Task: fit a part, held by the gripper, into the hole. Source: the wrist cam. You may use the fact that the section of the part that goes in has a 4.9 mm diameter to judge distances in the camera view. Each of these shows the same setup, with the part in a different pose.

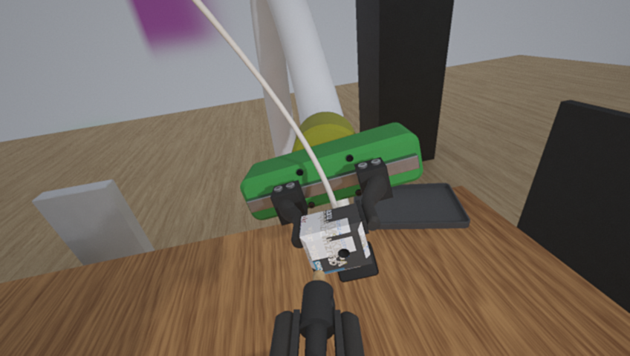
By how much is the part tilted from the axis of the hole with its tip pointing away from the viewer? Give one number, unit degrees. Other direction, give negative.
-1.6
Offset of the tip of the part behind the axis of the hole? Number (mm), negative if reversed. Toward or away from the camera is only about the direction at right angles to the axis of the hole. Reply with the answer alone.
3.3
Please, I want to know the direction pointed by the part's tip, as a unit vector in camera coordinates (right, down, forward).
[0.06, -0.44, 0.90]
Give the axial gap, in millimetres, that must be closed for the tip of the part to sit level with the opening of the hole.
8.1 mm

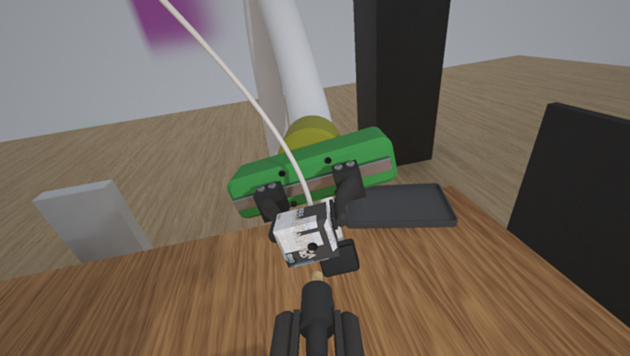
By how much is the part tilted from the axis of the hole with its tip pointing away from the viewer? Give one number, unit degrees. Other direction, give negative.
0.0
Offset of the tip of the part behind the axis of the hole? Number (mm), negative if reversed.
-0.9
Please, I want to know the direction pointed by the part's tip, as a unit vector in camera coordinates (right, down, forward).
[0.02, -0.41, 0.91]
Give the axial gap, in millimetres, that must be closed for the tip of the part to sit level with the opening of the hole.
19.7 mm

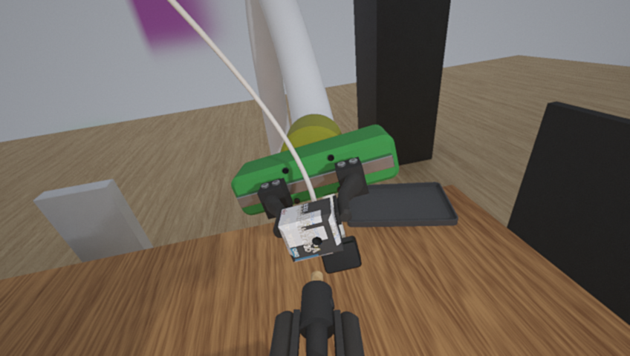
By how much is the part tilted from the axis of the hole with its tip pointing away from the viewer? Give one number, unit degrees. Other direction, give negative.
0.0
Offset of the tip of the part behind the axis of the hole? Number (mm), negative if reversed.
0.0
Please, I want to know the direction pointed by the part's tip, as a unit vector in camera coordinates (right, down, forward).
[0.02, -0.41, 0.91]
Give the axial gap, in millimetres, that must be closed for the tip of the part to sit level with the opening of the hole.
22.9 mm

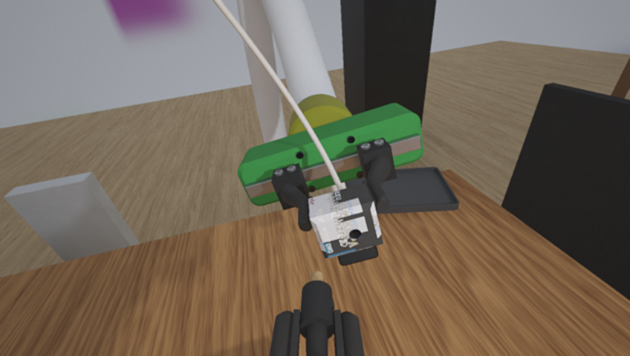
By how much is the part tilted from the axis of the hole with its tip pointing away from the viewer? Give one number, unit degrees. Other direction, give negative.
3.0
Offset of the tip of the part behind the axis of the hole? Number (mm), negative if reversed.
10.4
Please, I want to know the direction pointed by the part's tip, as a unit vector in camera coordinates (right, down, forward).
[0.02, -0.41, 0.91]
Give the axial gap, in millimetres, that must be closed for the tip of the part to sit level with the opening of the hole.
9.0 mm

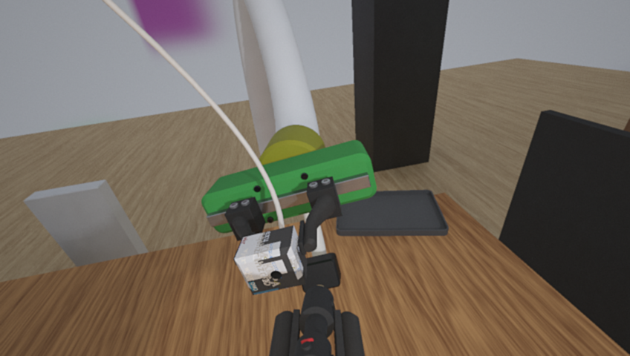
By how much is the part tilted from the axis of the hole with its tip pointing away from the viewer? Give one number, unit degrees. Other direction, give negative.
21.0
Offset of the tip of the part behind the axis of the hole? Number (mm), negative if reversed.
-3.1
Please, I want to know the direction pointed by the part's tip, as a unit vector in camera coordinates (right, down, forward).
[0.08, -0.05, 1.00]
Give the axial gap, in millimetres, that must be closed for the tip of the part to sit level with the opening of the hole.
9.8 mm
